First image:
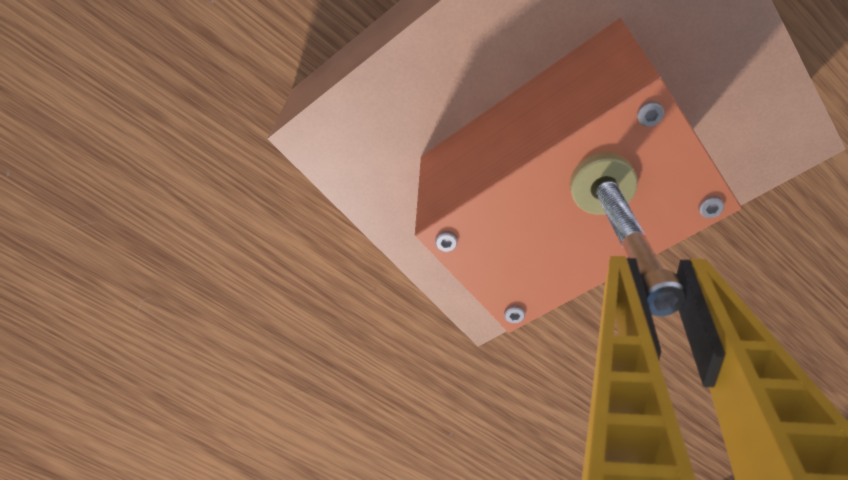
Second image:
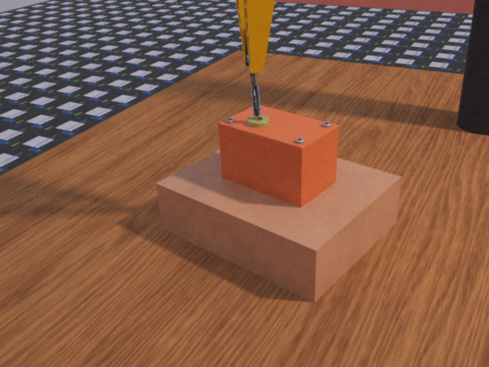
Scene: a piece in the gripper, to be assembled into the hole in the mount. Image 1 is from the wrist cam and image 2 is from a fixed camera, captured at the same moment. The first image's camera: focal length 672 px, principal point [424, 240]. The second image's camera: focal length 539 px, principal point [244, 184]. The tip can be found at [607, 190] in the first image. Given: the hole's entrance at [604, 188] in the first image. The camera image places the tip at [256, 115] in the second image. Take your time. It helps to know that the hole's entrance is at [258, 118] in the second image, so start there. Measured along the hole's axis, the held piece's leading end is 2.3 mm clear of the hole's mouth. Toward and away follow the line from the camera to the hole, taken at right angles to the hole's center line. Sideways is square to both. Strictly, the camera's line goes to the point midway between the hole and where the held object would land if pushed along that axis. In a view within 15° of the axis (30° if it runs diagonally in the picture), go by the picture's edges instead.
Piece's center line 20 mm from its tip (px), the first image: [634, 241]
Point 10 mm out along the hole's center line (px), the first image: [613, 212]
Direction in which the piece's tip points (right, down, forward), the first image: [-0.03, -0.56, 0.83]
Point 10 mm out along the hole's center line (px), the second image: [257, 103]
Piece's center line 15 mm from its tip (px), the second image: [255, 92]
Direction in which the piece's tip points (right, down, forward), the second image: [0.08, 0.90, 0.43]
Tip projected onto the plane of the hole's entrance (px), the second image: [256, 118]
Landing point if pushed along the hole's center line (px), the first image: [605, 185]
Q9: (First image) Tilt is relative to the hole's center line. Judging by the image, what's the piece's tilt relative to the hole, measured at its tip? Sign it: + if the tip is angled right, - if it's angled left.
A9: -4°
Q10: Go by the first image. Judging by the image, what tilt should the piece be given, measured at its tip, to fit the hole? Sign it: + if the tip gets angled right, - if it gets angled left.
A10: 4°
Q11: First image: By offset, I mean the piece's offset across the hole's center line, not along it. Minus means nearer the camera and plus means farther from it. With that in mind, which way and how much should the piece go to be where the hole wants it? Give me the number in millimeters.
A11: +0.6 mm
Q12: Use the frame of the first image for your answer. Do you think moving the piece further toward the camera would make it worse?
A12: Yes
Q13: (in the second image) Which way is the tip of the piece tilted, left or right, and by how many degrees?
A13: Right, 2 degrees
